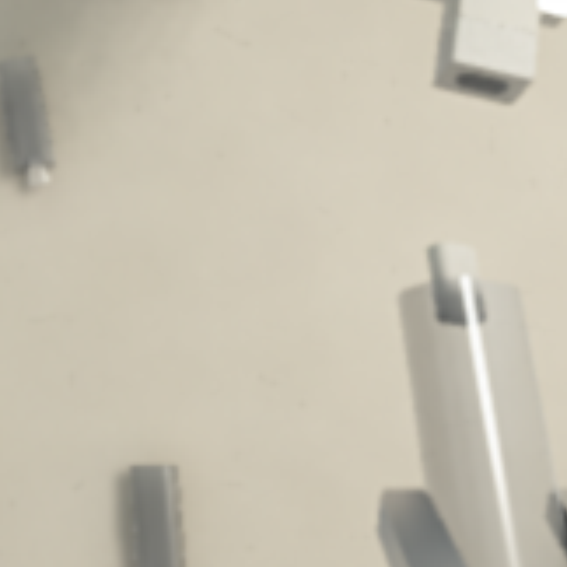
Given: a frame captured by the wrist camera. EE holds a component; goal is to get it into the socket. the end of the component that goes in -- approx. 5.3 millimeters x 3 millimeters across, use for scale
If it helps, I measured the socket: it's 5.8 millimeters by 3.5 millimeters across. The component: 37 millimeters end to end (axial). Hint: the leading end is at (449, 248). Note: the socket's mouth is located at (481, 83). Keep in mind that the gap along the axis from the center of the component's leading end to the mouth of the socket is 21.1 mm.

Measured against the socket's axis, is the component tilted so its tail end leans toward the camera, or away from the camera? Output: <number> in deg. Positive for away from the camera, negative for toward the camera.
4.8
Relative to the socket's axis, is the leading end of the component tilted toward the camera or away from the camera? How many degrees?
4.8° toward
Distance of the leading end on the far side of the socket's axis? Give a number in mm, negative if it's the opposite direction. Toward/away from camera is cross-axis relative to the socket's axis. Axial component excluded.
-1
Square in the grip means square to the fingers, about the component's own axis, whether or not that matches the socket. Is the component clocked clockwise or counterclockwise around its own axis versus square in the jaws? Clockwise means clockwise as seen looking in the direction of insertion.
clockwise
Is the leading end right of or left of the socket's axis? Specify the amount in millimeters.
1 mm left
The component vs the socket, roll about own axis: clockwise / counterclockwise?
clockwise
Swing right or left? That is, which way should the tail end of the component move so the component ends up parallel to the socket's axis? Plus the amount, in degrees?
14.6° left
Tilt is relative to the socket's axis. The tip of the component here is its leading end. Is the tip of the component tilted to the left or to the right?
The tip is tilted to the left.
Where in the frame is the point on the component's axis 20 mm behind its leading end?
(482, 439)
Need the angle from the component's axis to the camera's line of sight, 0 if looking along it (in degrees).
72.9
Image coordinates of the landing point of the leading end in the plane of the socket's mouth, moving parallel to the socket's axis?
(469, 78)
